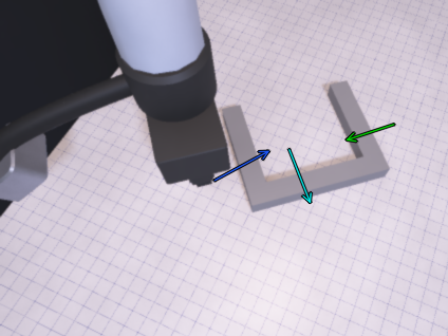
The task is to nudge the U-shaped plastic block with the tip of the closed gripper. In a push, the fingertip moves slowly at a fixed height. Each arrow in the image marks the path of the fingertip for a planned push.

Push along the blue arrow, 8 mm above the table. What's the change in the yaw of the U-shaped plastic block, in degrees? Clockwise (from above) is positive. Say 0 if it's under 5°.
6
